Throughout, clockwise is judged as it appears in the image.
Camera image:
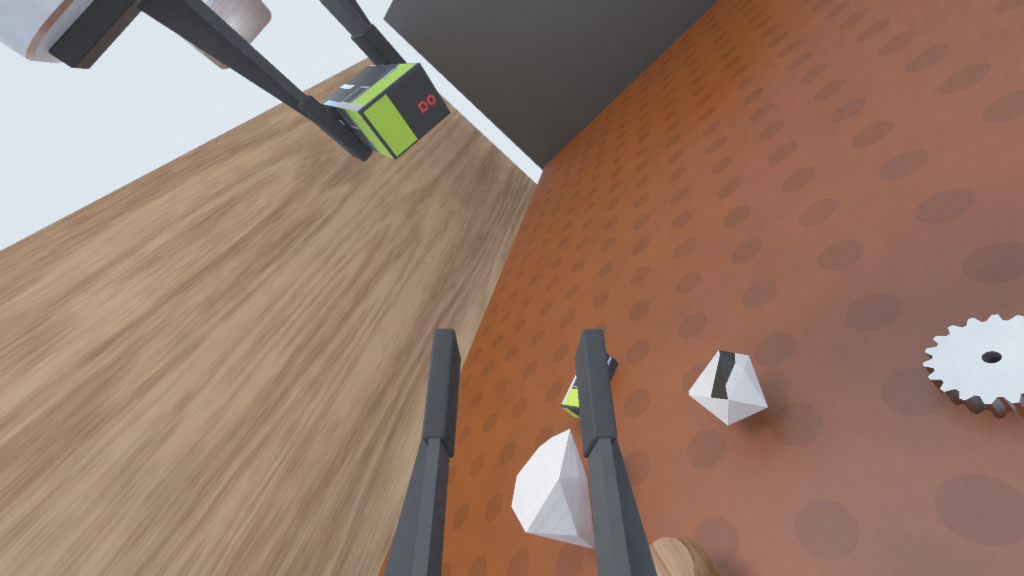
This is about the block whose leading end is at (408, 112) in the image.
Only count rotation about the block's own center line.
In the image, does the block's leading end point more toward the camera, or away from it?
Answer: toward
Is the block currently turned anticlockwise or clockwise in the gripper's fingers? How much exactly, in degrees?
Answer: 10° clockwise
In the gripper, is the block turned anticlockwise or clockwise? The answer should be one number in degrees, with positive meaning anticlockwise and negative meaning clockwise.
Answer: -10
